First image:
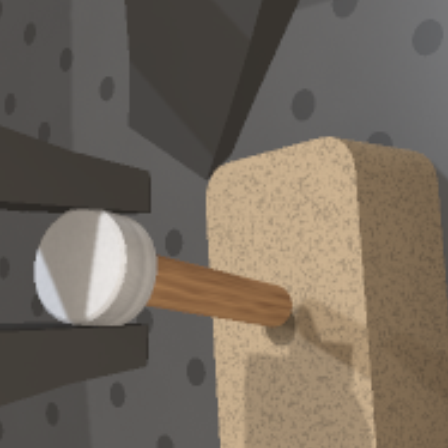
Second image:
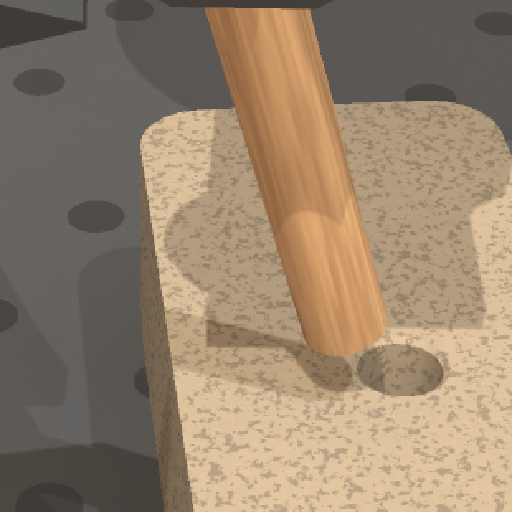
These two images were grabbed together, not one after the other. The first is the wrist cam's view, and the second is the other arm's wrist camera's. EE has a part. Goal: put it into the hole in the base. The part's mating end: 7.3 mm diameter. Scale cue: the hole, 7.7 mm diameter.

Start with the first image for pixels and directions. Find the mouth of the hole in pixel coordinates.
(278, 325)
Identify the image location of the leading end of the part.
(273, 305)
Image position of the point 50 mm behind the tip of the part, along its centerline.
(86, 266)
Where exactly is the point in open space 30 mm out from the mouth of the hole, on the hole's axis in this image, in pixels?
(149, 331)
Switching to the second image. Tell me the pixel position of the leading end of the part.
(344, 324)
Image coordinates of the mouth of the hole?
(400, 365)
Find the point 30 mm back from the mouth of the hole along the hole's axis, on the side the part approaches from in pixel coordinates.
(430, 65)
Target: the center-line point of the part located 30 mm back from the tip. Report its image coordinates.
(266, 42)
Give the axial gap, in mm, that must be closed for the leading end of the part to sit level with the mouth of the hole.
7 mm
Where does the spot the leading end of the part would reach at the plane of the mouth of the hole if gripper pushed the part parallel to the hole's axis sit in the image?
(339, 391)
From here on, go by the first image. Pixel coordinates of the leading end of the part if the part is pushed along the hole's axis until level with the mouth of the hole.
(301, 305)
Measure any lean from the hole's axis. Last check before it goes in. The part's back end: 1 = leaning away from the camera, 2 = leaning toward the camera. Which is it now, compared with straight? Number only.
2
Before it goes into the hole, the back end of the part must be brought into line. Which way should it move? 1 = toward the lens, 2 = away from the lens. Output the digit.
2
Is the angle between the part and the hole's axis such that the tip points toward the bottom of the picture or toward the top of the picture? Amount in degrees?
down, 6 degrees
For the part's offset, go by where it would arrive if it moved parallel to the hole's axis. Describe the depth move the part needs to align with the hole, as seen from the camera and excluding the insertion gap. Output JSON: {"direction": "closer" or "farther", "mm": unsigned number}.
{"direction": "farther", "mm": 6}
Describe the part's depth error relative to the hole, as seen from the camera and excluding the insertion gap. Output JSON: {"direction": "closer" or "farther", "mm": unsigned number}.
{"direction": "closer", "mm": 6}
